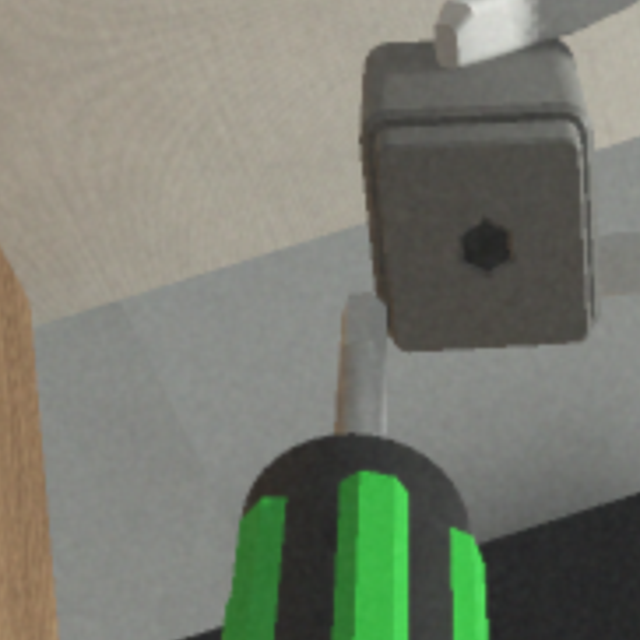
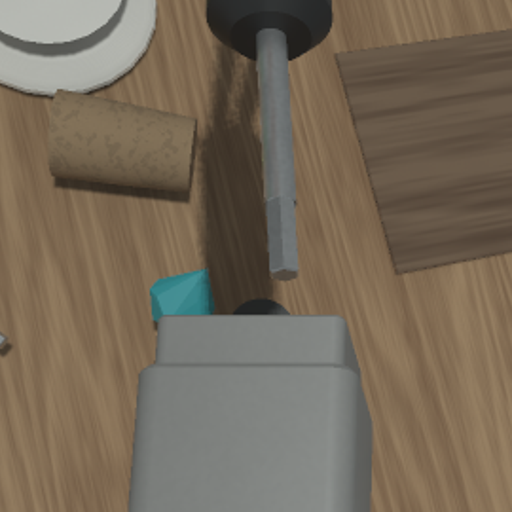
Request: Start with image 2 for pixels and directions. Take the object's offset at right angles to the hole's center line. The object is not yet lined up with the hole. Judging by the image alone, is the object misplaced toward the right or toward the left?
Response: Toward the right

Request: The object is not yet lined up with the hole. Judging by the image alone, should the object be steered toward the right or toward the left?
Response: Toward the left

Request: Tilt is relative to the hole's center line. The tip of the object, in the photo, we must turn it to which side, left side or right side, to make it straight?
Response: left

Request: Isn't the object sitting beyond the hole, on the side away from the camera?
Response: Yes

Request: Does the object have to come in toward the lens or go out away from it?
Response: in

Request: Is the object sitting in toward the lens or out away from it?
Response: out

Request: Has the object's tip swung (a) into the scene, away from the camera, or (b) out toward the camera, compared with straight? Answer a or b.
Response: b

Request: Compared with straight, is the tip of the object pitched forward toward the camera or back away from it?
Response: The tip is pitched forward toward the camera.
